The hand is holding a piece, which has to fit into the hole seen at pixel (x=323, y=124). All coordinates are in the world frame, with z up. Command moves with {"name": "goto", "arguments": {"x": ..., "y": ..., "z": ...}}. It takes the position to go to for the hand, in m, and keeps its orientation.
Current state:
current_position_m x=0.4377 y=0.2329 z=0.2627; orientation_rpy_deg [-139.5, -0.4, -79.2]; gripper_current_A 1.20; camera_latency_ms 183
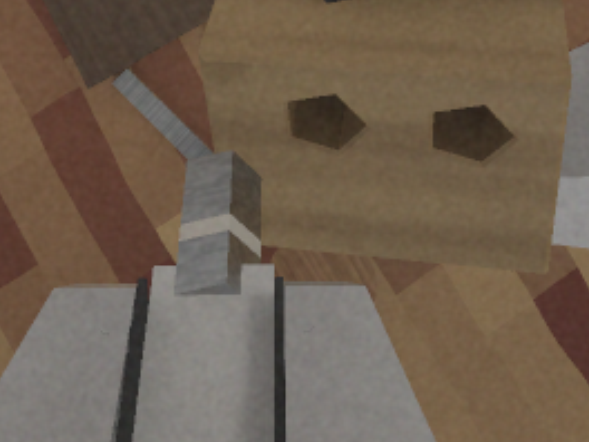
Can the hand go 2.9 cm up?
{"name": "goto", "arguments": {"x": 0.4377, "y": 0.2329, "z": 0.2917}}
